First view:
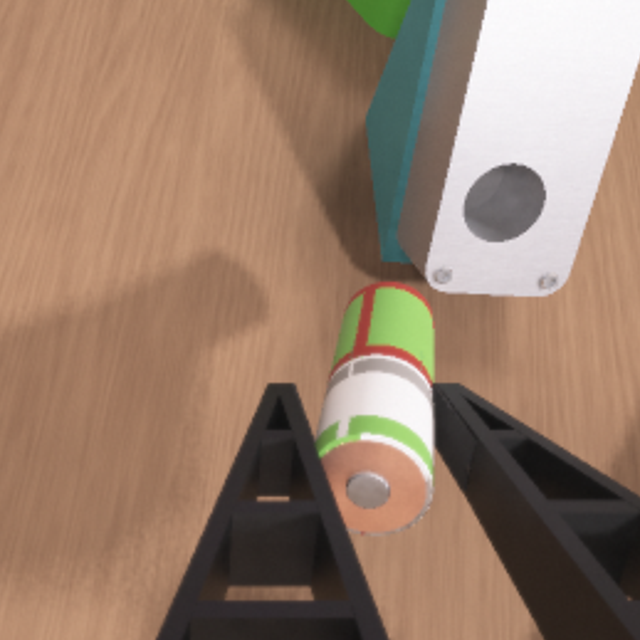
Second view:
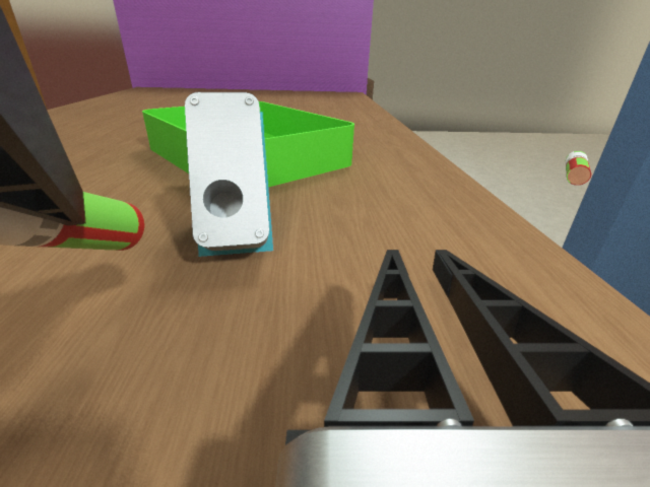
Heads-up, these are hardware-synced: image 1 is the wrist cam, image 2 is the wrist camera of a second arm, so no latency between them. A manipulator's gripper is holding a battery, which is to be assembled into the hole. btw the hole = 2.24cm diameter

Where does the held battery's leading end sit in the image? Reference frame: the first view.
(387, 321)
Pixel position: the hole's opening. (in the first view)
(504, 203)
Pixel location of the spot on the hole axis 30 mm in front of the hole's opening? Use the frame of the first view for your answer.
(551, 240)
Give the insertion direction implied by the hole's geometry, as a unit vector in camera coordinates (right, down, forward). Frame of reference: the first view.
[0.00, -0.48, 0.88]
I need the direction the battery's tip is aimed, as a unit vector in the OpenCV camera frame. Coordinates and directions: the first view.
[0.29, -0.45, 0.84]
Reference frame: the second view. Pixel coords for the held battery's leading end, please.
(122, 226)
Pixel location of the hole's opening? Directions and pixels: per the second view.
(223, 198)
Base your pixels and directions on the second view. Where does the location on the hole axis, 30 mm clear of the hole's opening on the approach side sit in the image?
(216, 184)
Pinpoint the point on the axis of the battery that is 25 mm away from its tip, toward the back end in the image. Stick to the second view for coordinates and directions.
(74, 219)
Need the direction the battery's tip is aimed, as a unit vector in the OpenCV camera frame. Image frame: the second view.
[0.11, 0.05, 0.99]
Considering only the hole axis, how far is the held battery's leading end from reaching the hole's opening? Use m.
0.0402 m
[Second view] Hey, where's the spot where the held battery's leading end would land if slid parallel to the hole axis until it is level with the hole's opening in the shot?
(151, 236)
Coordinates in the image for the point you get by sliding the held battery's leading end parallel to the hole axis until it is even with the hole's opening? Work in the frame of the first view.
(351, 261)
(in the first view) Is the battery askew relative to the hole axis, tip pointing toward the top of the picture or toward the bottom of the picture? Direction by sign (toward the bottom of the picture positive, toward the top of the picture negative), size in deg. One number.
0
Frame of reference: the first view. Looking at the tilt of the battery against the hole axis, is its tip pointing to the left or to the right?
right
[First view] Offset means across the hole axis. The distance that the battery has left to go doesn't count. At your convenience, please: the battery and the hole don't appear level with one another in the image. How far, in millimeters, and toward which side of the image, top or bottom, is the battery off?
Toward the bottom, 17.0 mm
